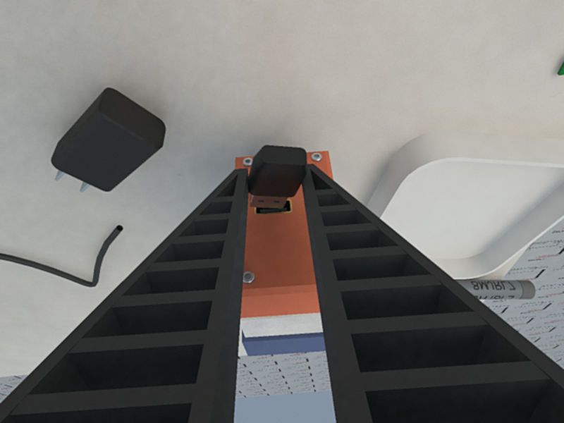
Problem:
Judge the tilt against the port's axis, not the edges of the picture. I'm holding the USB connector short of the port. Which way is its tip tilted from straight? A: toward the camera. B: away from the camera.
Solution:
B
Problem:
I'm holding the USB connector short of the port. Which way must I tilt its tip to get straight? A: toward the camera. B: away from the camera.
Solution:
A
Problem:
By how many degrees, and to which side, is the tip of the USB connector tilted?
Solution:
12.2° to the left
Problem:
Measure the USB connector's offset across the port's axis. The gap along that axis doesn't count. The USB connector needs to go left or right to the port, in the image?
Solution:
Right
